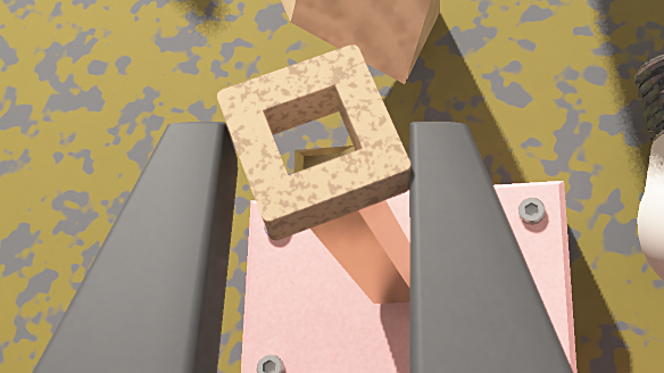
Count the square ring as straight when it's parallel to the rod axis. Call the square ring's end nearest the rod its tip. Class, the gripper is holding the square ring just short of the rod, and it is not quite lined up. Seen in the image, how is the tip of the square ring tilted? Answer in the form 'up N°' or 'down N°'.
down 2.3°

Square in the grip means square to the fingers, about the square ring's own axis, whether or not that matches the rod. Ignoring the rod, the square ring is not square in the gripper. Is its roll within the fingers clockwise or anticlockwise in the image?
Anticlockwise

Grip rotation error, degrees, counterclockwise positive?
+22.2°

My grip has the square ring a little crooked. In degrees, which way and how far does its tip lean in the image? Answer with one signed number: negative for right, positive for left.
9.8°

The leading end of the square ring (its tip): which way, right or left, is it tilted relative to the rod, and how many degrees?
Left, 9.8°

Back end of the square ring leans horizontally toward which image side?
Right

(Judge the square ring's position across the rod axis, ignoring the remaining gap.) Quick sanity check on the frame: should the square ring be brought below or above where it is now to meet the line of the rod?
Below

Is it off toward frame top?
Yes

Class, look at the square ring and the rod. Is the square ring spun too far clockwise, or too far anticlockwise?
anticlockwise
